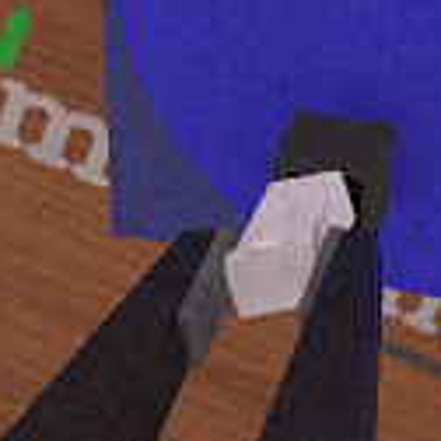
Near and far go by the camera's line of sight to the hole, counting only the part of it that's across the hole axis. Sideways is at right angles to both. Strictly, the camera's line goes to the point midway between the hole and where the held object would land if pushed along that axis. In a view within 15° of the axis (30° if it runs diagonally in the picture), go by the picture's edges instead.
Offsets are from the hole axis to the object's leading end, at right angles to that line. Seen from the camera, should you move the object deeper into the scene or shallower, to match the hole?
Deeper
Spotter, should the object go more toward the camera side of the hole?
No
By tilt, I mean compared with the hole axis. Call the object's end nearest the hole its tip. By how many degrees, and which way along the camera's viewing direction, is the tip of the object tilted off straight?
3° away from the camera
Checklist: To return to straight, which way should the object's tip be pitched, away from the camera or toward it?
The tip should be pitched 3° toward the camera.
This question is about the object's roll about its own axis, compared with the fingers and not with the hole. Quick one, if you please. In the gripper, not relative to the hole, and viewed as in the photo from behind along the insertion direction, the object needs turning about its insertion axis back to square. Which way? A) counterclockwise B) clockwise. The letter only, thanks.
B
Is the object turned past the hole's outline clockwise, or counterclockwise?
counterclockwise
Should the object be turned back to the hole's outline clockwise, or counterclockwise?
clockwise
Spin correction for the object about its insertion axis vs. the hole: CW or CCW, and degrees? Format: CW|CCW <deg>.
CW 20
